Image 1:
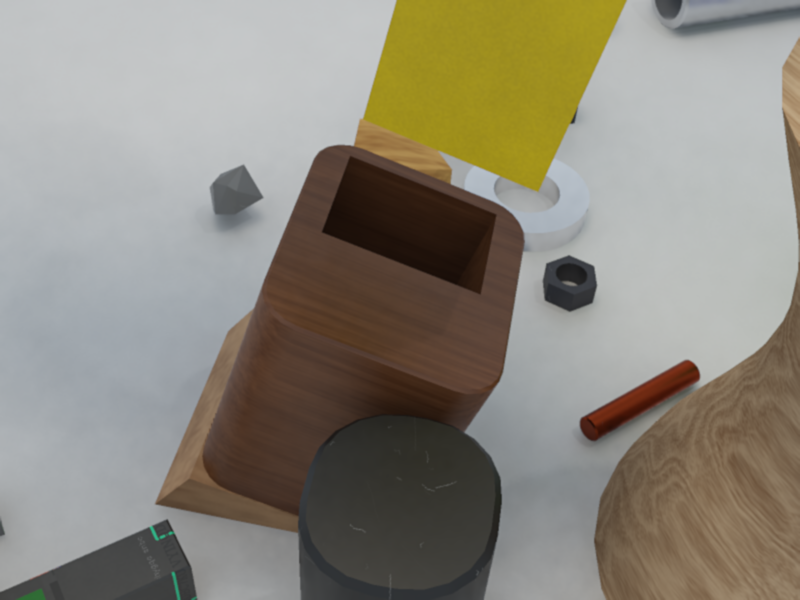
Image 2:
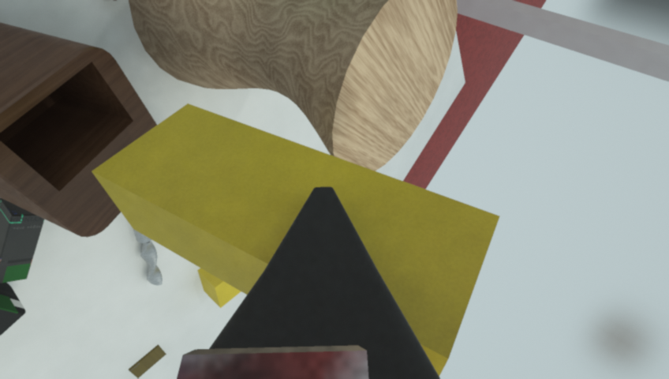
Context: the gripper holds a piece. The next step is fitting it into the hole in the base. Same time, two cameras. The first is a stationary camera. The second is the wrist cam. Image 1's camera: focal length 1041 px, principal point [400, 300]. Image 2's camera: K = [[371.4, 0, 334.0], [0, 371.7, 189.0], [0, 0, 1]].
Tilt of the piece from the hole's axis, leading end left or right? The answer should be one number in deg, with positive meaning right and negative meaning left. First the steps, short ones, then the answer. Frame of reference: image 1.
Leading end at [467, 120]
20 mm back along its center line: [497, 41]
If it were straight, that would be at [504, 45]
The difference has a component of 8.6 px left
At about 5.02 px/mm, that's 8.6 / 5.02 = 1.7 mm
Its rear end leans asin(1.7 / 20) = 5° that way, so its leading end points right
So: +5

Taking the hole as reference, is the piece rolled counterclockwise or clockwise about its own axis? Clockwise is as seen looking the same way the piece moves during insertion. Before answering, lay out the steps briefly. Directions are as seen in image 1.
Across its leading end, its midline runs from [384, 85] to [552, 154]
Matched to the hole, that would run from [381, 91] to [553, 148]
So it's rolled about 7° clockwise
So: clockwise

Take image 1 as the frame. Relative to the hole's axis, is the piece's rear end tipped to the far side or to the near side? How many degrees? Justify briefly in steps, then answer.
If it were straight, the piece would be seen about 55° from end-on
It's seen about 56° from end-on
Its rear end leans 56 - 55 = 1° to the far side, so its leading end points to the near side
So: 1° to the far side

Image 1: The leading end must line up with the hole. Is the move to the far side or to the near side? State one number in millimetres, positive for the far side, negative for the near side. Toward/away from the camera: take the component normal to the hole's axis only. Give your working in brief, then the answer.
Image 1: leading end at [467, 120], hole at [413, 222]
Image 2: leading end at [160, 165], hole at [75, 127]
Let g be the gap along the axis, d the offset away from image 1's camera, and s the offset to the right in image 1
s ≈ 0.7 mm
In image 1 it looks 24.7 mm out along the axis: 0.75 g + 0.67 d = 24.7
In image 2 it looks 26.8 mm out along the axis: 0.6 g - 0.66 d + 0.45 s = 26.8
Solving: g = 38.0 mm, d = -5.6 mm
So: +5.6
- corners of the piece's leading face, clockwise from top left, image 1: [403, 54], [564, 120], [538, 192], [362, 119]
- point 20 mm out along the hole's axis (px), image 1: [442, 164]
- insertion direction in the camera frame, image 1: [-0.32, 0.62, 0.72]
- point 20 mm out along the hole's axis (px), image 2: [114, 141]
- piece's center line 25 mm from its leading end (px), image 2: [213, 190]
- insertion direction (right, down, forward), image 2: [-0.90, -0.30, 0.31]
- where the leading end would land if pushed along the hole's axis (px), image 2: [85, 138]
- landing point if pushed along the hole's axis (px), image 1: [409, 238]

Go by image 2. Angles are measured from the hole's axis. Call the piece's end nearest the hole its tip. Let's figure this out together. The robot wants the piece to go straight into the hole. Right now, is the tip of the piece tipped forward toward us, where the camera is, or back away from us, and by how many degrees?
Back away from us, 4 degrees.

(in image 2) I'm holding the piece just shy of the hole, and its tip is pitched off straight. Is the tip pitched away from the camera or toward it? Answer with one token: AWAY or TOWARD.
AWAY
